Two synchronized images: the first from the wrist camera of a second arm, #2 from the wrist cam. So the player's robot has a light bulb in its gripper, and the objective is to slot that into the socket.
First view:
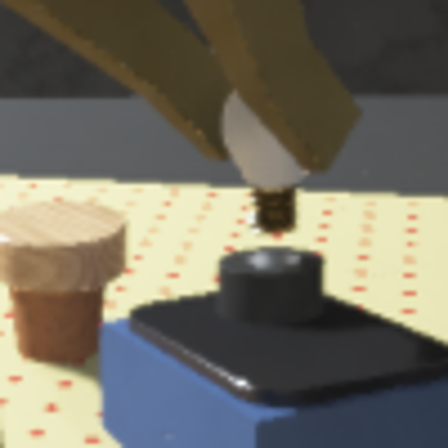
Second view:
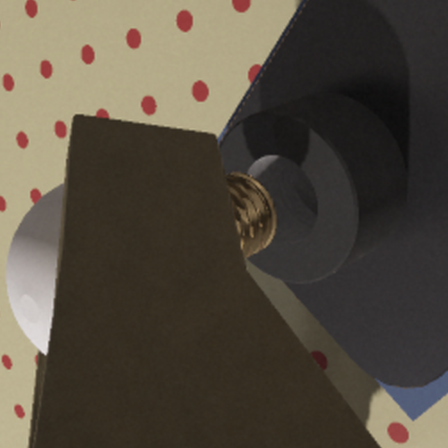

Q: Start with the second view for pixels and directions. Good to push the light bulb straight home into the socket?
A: Yes. It's lined up and straight, so slide it straight in.
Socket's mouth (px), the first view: (270, 259)
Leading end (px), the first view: (273, 230)
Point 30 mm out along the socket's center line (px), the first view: (272, 138)
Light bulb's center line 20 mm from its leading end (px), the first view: (274, 149)
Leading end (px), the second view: (245, 211)
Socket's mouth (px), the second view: (279, 200)
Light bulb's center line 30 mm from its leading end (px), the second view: (87, 282)
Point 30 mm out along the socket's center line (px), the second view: (132, 266)
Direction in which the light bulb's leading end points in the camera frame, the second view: [0.72, -0.32, 0.62]
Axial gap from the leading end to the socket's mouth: 7.4 mm
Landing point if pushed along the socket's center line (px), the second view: (278, 197)
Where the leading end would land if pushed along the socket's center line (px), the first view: (272, 259)
